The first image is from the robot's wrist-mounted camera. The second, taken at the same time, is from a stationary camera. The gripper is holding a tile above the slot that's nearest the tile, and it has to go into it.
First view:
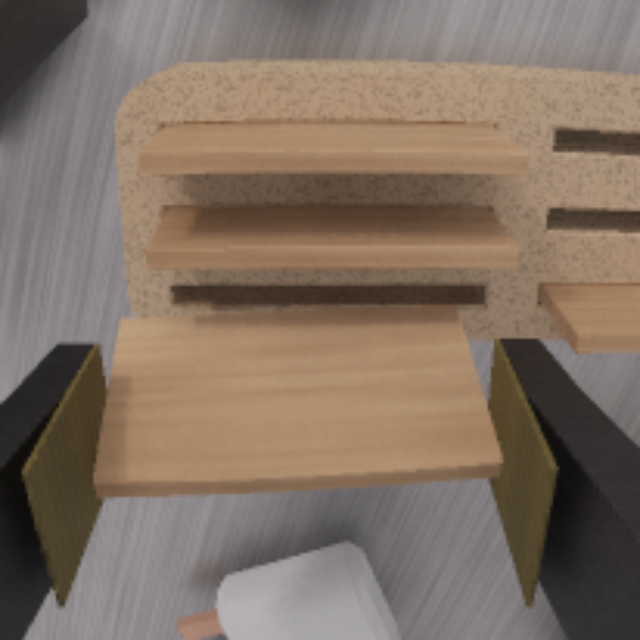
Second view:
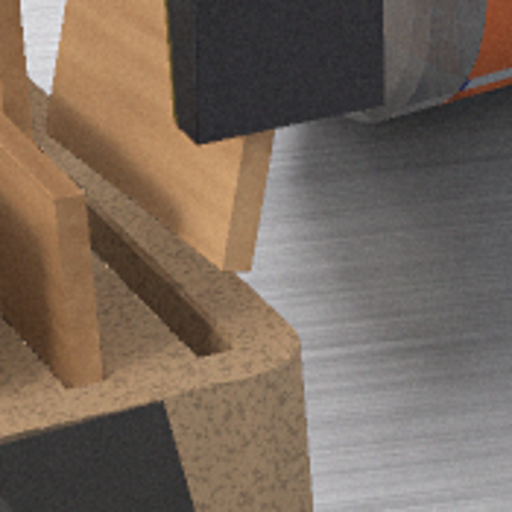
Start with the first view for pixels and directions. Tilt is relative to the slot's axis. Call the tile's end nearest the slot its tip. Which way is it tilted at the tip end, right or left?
left
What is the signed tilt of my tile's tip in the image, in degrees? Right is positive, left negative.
-3°
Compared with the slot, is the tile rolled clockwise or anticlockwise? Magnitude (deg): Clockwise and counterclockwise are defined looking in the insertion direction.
Anticlockwise, 1°
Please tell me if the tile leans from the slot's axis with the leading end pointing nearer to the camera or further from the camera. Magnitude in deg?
Nearer, 16°
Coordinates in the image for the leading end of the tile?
(288, 318)
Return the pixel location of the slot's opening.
(329, 295)
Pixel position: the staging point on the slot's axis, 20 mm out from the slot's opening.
(332, 337)
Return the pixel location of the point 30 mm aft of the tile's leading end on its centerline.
(296, 436)
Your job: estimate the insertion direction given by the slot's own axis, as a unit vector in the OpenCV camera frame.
[-0.03, -0.43, 0.90]
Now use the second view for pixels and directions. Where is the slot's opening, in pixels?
(129, 262)
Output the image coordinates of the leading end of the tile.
(142, 199)
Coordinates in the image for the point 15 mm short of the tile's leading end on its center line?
(161, 83)
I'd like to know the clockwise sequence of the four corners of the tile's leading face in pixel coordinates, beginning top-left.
(44, 132), (71, 134), (251, 272), (221, 271)
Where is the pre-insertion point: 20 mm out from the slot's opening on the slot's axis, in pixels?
(116, 116)
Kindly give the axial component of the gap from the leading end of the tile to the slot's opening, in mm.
11 mm
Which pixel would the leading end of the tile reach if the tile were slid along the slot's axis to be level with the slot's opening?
(150, 283)
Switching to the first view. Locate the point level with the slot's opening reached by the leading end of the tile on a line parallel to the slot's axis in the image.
(289, 295)
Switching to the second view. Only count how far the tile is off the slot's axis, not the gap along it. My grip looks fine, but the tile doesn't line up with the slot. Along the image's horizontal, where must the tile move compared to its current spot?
To the left of it.
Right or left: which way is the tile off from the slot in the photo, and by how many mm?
Right, 2 mm
